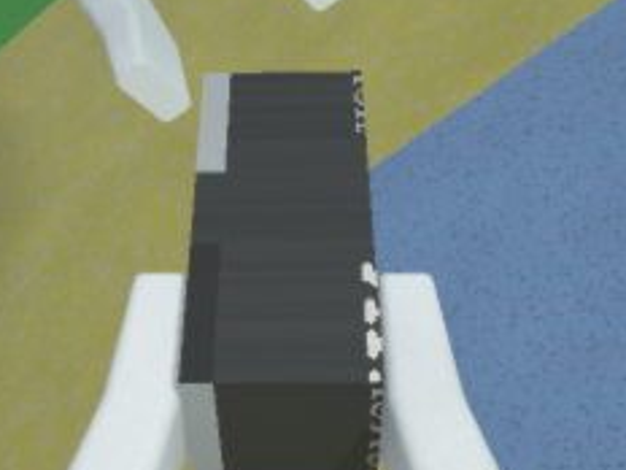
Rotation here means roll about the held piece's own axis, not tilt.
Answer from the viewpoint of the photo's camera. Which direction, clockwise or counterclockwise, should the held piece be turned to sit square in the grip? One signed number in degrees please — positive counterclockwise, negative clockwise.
-1

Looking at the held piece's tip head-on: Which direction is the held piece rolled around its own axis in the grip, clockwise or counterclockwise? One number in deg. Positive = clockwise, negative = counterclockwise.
1
